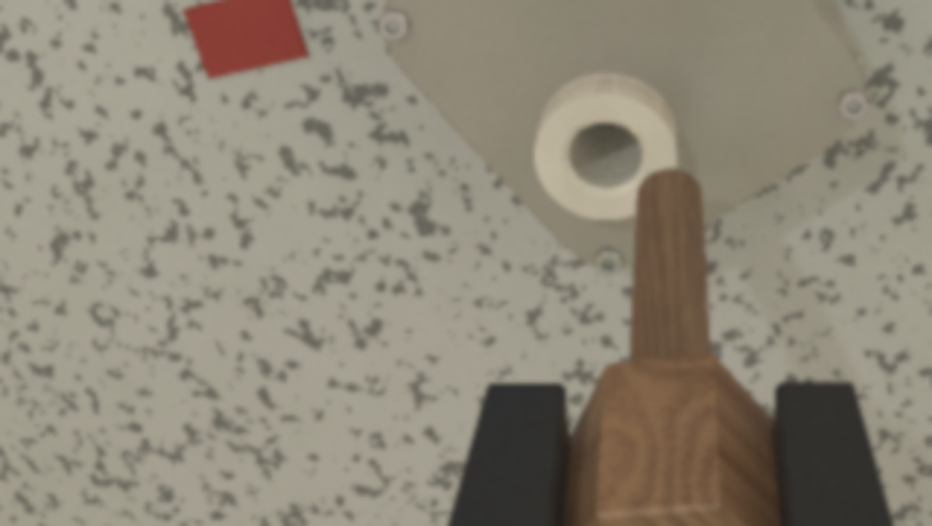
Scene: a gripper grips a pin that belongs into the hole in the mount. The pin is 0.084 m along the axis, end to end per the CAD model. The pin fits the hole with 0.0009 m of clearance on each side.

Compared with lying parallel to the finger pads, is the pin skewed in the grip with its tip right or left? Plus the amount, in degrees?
0°
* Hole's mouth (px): [605, 158]
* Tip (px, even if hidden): [669, 194]
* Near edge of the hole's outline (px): [606, 125]
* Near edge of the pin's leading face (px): [671, 171]
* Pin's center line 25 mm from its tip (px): [670, 278]
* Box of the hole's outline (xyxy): [567, 125, 642, 191]
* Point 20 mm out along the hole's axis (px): [599, 218]
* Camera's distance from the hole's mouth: 20.3 cm
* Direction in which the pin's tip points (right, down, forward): [0.03, -0.47, 0.88]
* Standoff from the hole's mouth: 9.2 mm
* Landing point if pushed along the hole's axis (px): [669, 168]
